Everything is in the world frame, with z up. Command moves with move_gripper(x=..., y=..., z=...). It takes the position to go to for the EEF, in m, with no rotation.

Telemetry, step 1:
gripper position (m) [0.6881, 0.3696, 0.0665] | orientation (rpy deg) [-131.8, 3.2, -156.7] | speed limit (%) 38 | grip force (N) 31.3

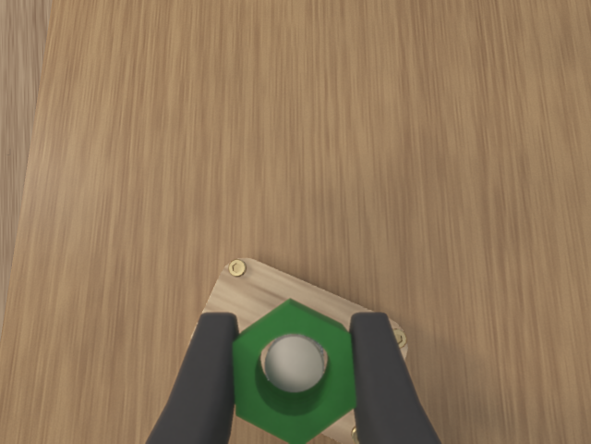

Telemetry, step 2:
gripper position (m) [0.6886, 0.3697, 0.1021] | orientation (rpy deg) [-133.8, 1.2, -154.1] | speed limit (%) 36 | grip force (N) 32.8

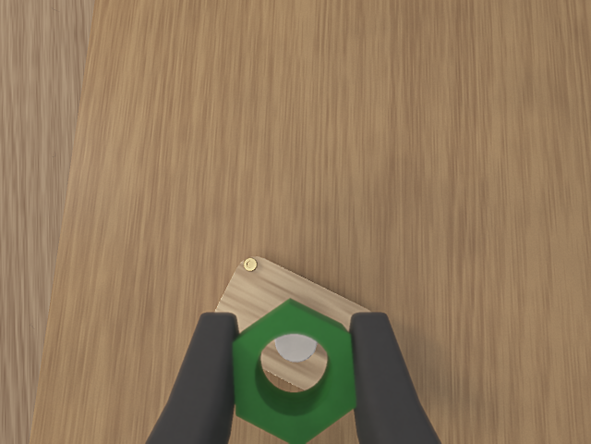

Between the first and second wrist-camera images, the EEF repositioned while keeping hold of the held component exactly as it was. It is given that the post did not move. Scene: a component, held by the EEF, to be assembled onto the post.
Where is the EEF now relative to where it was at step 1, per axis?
[0.0005, 0.0001, 0.0356]
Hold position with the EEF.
move_gripper(x=0.6886, y=0.3697, z=0.1021)
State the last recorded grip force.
32.8 N
